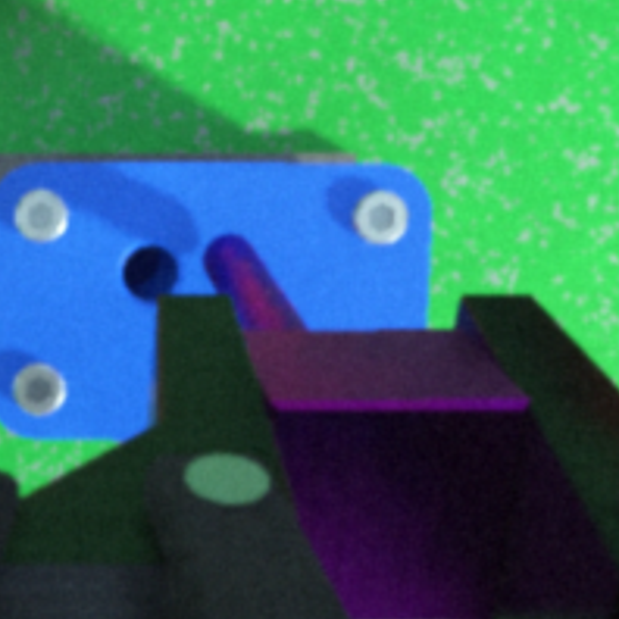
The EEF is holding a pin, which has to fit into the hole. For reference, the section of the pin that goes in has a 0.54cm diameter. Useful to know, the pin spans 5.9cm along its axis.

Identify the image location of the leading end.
(228, 259)
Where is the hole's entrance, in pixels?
(150, 273)
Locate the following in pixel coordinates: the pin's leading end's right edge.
(255, 258)
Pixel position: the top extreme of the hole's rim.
(151, 244)
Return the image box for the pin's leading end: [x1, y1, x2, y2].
[202, 233, 255, 284]
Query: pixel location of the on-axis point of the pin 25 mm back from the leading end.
(279, 341)
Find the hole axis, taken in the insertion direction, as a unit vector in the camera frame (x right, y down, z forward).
[0.06, -0.14, 0.99]
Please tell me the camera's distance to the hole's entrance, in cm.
15.4 cm
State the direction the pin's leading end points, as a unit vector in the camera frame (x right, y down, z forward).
[0.00, -0.37, 0.93]
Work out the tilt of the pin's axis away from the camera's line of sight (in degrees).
19.5
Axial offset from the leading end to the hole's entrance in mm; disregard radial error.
Can't tell exactly when looking along the axis: probably 0 to 7 mm. A look from the side would help.
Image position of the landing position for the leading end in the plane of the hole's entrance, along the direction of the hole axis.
(224, 257)
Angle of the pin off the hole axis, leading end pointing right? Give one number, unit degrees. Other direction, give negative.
-3.3
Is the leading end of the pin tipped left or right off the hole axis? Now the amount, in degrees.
3.3 deg left
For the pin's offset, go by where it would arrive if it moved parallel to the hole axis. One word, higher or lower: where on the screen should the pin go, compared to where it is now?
lower
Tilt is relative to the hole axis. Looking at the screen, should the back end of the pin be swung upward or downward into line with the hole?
upward
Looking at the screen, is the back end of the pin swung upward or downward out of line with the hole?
downward
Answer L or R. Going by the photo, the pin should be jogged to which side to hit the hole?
L
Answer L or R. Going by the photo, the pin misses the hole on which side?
R
